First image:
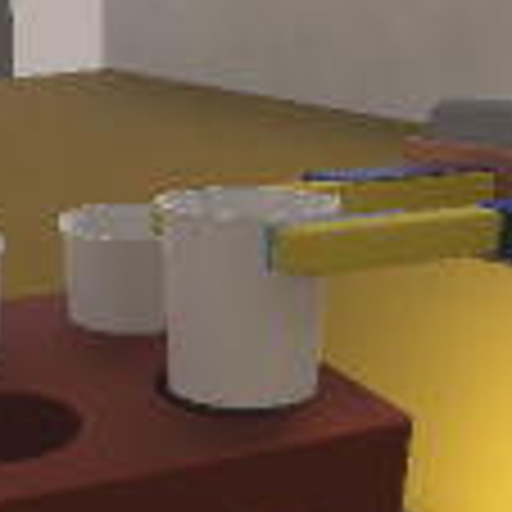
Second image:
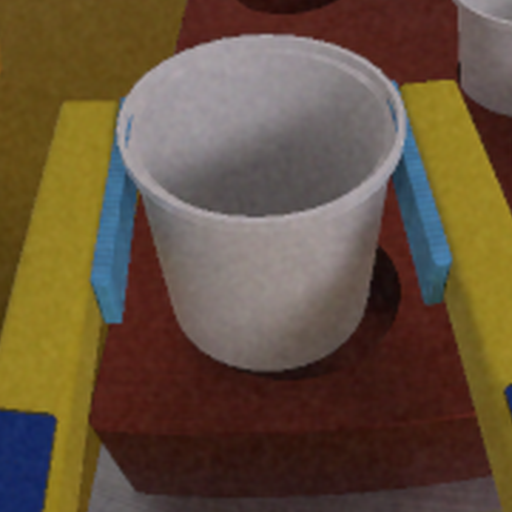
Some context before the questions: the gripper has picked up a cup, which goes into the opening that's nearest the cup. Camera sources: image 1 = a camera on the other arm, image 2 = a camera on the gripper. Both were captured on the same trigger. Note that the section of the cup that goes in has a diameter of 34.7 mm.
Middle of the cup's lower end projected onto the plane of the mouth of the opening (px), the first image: (241, 391)
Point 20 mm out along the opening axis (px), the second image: (283, 223)

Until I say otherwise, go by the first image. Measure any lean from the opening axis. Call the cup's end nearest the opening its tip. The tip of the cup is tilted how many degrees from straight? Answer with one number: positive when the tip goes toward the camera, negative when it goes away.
+5.2°
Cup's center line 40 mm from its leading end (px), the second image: (261, 133)
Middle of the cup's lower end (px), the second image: (269, 290)
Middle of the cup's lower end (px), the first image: (241, 384)
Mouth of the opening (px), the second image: (294, 293)

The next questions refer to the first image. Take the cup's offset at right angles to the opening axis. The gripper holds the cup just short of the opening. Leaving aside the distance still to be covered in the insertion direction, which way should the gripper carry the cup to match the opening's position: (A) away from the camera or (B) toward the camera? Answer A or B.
A
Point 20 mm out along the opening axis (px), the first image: (235, 306)
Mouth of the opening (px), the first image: (231, 384)

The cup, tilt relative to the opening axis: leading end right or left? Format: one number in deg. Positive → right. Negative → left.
1.3
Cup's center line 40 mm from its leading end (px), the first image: (246, 216)
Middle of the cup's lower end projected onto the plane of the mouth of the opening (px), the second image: (270, 296)

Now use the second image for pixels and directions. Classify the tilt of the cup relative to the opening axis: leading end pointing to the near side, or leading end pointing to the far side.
Far side

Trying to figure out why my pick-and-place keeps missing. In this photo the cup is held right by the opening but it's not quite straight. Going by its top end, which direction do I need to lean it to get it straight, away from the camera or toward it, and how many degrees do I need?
Away from the camera, 2.3°

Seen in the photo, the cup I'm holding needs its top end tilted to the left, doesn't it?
Yes
